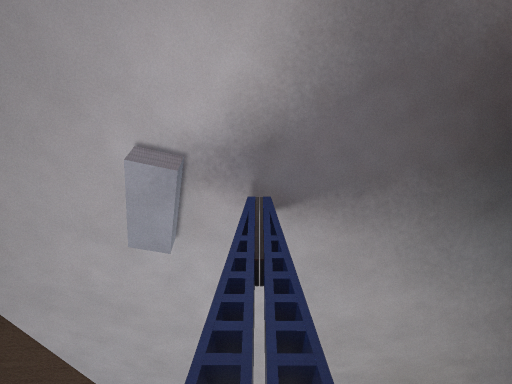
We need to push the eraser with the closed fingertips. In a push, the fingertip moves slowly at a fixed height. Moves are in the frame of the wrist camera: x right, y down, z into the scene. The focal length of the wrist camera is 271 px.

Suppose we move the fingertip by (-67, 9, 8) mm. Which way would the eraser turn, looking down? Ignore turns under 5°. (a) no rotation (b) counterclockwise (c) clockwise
c

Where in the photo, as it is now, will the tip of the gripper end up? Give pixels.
(131, 226)

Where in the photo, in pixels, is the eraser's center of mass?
(154, 205)

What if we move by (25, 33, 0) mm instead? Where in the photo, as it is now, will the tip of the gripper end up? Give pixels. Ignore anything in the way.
(309, 276)

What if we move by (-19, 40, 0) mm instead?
(221, 290)

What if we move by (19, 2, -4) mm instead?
(298, 214)
